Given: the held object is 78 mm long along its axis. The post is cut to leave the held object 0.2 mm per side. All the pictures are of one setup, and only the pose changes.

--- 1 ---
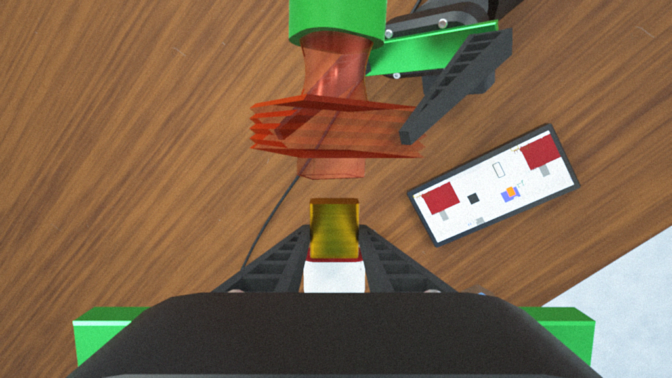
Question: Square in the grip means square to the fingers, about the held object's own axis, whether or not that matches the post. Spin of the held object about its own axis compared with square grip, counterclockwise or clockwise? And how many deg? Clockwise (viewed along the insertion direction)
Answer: clockwise, 20.9 degrees
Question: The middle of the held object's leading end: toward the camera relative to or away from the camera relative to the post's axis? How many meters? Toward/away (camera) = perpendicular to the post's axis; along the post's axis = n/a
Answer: away, 0.0012 m
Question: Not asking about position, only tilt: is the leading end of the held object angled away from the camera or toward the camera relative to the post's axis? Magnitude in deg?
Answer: toward, 2.1 degrees
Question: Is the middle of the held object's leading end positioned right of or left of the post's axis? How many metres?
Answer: left, 0.0016 m
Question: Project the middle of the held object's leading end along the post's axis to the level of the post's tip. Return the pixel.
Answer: (330,200)

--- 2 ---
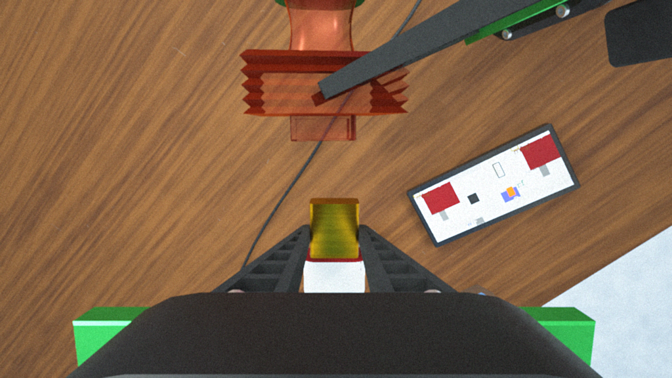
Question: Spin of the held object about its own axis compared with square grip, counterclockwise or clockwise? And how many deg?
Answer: 0.0 degrees
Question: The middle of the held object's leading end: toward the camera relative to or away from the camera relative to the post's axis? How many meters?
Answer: toward, 0.0001 m
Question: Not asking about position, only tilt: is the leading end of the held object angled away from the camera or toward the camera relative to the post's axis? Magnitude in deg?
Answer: away, 0.2 degrees
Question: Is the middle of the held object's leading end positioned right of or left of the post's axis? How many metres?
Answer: left, 0.0053 m
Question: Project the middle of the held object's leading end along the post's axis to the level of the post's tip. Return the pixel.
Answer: (322,201)

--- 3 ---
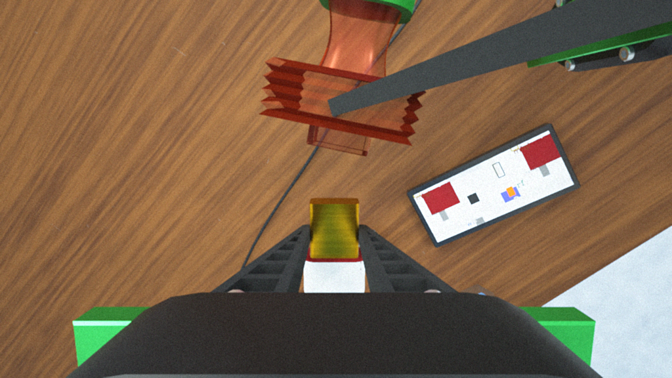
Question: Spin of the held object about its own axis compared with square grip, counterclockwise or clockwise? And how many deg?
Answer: 0.0 degrees
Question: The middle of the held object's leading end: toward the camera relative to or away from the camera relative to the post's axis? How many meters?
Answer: away, 0.0050 m
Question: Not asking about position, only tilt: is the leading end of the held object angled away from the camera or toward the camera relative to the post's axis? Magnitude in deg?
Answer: away, 5.0 degrees
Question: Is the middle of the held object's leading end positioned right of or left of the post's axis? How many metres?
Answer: right, 0.0019 m
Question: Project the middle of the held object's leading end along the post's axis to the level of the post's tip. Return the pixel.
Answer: (338,198)
